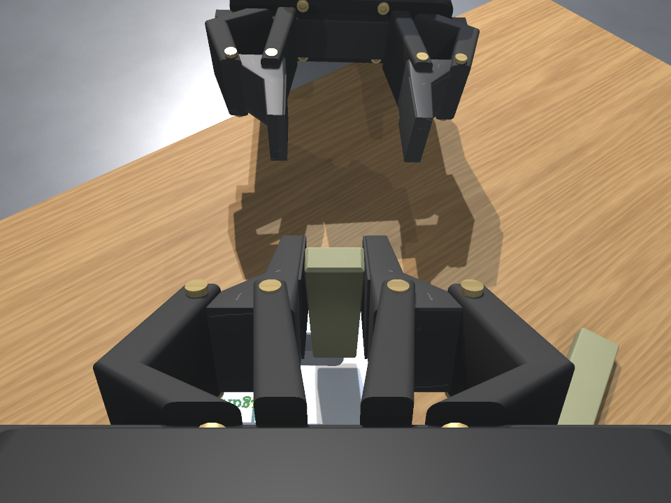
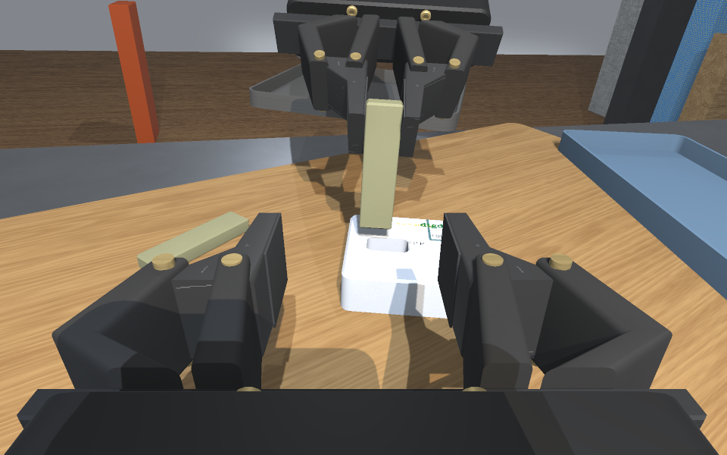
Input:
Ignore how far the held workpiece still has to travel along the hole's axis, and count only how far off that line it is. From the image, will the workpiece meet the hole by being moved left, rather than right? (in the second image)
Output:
No
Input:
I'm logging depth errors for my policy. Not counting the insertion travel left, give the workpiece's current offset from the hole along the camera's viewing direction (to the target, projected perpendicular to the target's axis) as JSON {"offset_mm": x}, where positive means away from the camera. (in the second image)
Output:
{"offset_mm": 2.6}
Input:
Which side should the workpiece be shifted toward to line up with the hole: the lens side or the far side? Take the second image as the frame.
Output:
the lens side
